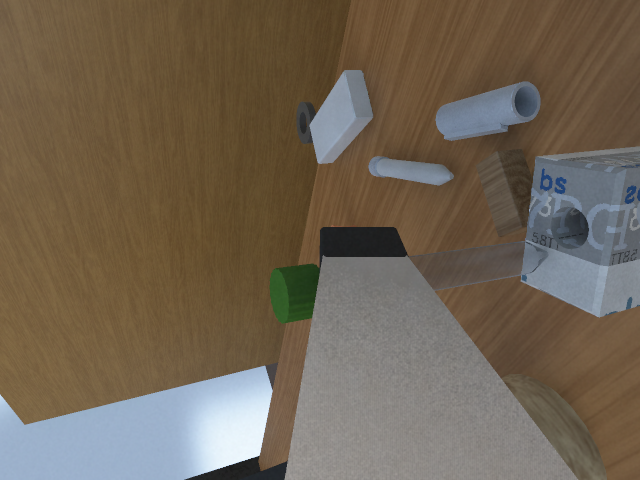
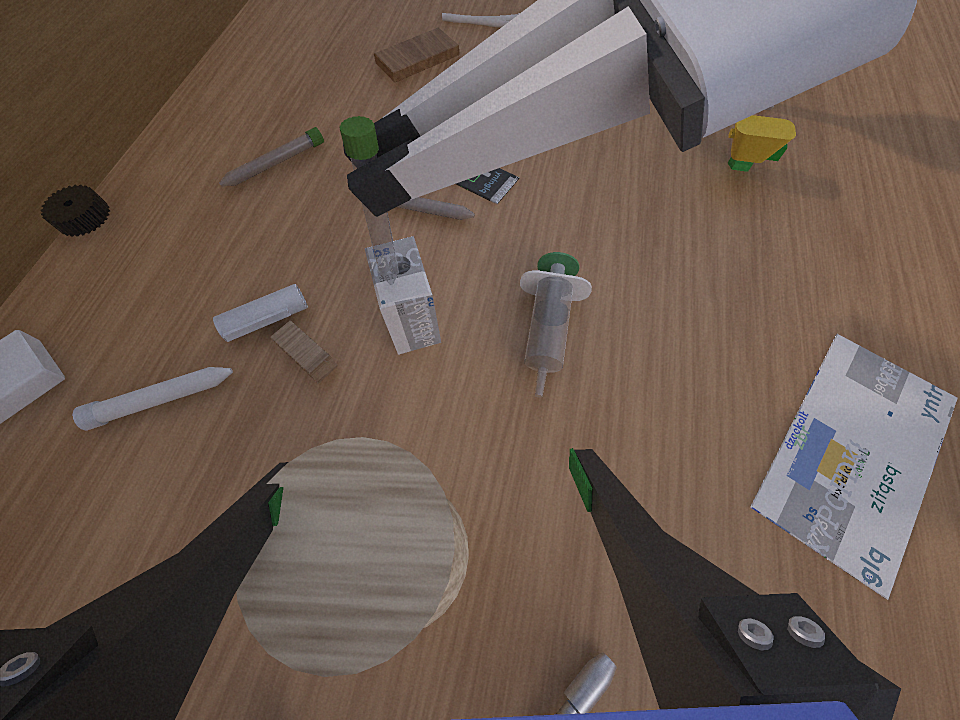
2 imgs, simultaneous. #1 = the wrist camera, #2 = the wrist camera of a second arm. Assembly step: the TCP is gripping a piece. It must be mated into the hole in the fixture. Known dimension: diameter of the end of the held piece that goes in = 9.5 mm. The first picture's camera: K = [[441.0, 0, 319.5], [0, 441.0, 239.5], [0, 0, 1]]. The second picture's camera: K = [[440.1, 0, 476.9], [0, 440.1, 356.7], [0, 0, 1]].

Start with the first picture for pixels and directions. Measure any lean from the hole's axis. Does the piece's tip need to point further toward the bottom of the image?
No

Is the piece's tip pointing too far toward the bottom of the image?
Yes

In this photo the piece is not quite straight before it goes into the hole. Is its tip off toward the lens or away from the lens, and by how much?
Away from the lens, 5°

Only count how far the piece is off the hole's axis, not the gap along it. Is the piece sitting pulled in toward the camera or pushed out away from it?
Pushed out away from the camera, 10 mm.

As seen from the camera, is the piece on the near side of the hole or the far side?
far

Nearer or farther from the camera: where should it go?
nearer

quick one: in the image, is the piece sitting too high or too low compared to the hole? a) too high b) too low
b

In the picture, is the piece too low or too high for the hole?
It's too low in the picture.
